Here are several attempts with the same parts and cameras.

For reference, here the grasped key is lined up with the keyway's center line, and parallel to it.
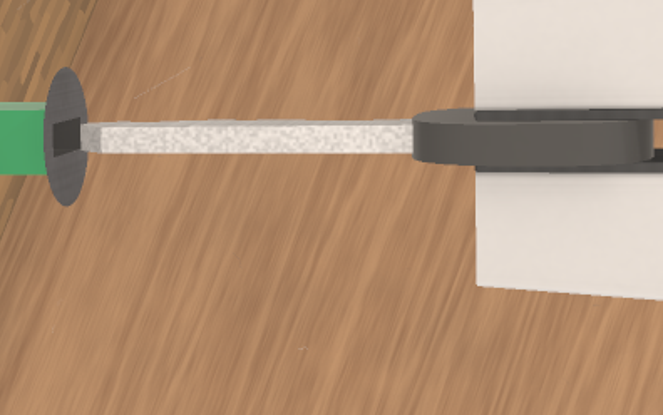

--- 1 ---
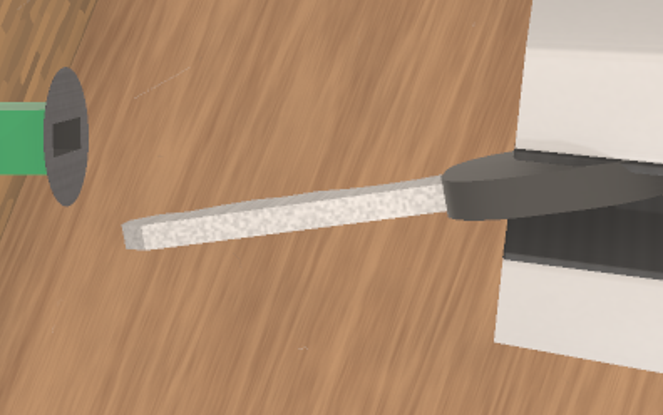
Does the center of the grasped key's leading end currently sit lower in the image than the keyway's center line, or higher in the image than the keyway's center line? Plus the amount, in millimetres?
Lower, 9.8 mm
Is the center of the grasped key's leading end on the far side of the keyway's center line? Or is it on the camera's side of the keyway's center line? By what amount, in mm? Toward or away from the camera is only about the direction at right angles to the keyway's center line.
Far side, 5.4 mm
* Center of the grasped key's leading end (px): (127, 234)
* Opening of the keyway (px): (66, 136)

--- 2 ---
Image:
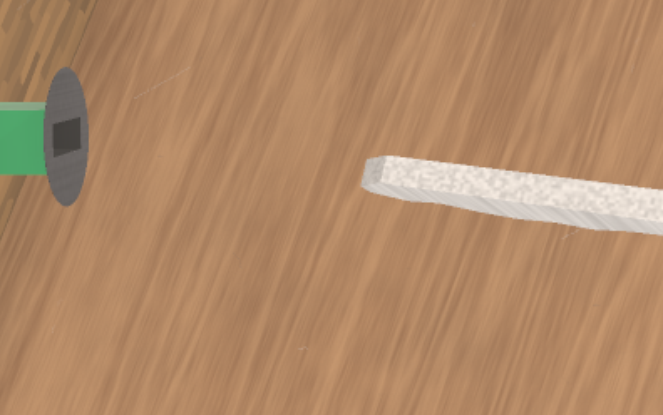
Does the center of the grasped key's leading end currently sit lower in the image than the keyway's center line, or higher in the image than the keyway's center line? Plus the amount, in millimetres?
Lower, 3.7 mm
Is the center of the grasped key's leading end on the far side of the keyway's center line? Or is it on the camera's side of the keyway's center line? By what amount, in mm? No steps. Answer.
Camera's side, 3.7 mm
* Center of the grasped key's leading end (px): (368, 175)
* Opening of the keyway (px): (66, 136)

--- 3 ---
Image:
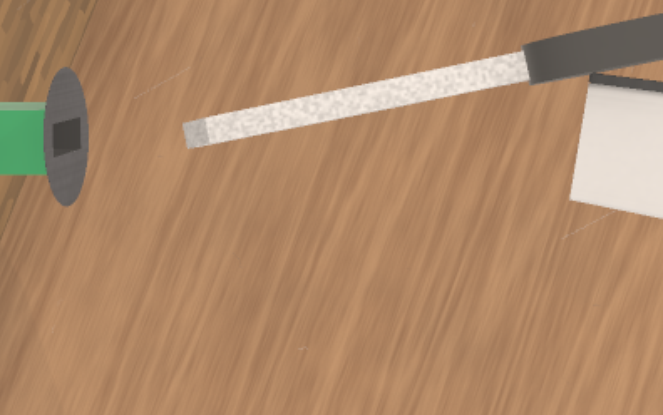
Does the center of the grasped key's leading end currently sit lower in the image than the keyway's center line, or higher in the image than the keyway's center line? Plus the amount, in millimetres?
0.0 mm
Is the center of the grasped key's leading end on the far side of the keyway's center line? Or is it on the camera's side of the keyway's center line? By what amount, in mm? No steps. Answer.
Far side, 1.5 mm
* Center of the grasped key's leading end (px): (188, 135)
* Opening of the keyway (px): (66, 136)
